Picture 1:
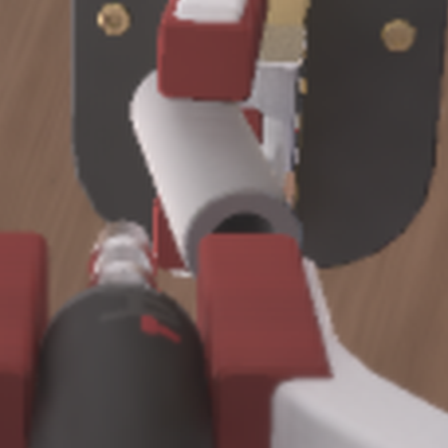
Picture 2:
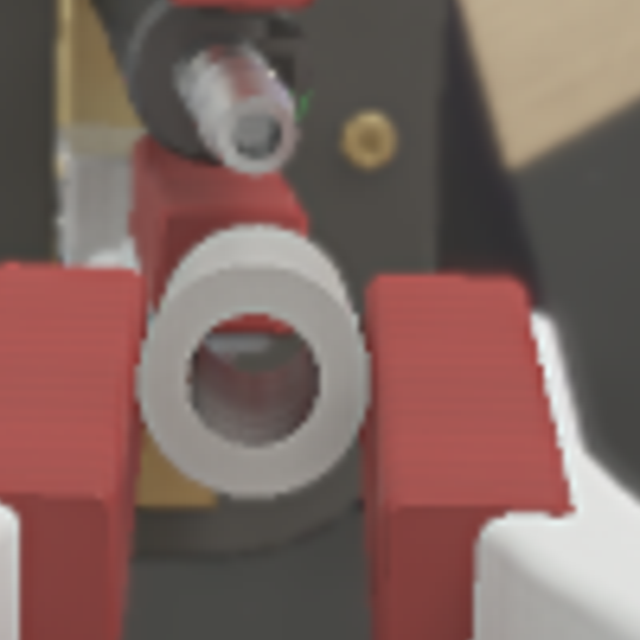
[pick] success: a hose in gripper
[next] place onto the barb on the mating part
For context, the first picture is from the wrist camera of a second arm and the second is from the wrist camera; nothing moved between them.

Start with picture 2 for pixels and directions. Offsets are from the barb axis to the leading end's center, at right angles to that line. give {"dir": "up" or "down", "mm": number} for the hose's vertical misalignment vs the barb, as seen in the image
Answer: {"dir": "down", "mm": 11.0}

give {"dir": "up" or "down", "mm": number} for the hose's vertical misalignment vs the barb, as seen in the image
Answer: {"dir": "down", "mm": 11.0}

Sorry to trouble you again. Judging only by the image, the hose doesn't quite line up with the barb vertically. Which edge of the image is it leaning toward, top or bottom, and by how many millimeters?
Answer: Bottom, 11.0 mm

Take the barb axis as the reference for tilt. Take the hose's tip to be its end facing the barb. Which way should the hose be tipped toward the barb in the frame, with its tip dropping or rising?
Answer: rising

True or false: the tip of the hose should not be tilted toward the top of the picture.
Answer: False

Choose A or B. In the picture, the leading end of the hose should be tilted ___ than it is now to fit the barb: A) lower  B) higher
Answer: B

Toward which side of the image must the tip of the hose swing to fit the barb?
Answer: Left

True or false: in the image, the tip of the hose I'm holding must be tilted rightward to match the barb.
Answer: False

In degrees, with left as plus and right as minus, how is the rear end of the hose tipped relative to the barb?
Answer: +6°
